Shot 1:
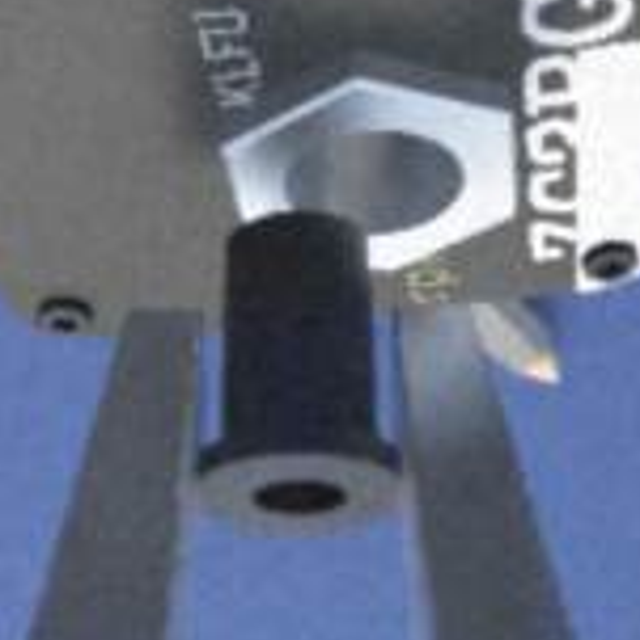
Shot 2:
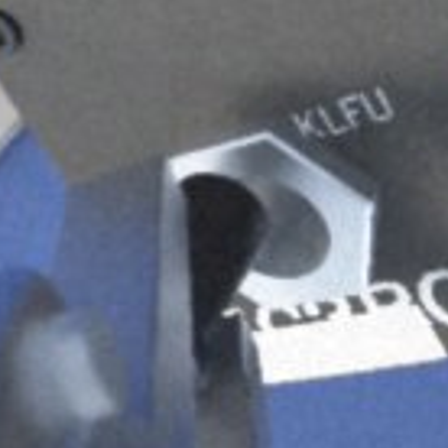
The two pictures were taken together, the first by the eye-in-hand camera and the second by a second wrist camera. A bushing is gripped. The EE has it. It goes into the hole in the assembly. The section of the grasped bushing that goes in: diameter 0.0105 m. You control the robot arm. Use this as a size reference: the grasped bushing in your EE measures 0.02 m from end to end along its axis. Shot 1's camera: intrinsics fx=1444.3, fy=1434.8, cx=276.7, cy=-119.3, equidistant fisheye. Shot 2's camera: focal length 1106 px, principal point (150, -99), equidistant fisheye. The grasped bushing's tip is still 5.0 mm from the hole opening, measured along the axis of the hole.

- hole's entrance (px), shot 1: (374, 186)
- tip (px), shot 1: (297, 249)
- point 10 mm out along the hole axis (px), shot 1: (382, 299)
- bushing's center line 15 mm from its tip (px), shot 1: (299, 435)
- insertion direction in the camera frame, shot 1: [-0.01, -0.66, 0.75]
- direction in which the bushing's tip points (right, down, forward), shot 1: [0.00, -0.68, 0.73]
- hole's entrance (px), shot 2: (267, 229)
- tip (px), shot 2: (220, 216)
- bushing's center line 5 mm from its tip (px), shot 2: (197, 248)
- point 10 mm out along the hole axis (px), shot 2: (229, 295)
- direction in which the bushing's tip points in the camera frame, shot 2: [0.45, -0.39, 0.80]
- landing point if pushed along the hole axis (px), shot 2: (239, 185)
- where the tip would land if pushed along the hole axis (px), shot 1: (296, 194)

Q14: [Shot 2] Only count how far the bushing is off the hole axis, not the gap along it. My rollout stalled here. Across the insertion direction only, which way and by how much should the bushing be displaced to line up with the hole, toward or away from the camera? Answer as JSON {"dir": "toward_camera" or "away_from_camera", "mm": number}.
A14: {"dir": "away_from_camera", "mm": 4}

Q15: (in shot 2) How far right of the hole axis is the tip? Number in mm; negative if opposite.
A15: -5

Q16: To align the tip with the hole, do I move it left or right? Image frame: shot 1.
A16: right

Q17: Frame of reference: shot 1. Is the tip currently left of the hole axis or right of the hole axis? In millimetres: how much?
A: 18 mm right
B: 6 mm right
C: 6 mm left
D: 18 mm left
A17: C
